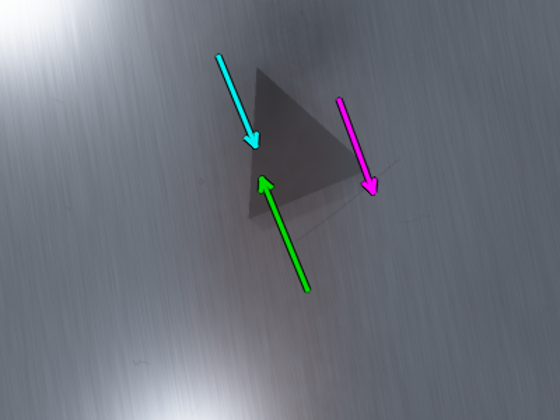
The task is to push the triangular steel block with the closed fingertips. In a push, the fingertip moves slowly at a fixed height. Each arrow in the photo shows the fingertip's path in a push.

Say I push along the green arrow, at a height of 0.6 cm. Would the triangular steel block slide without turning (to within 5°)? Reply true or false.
false
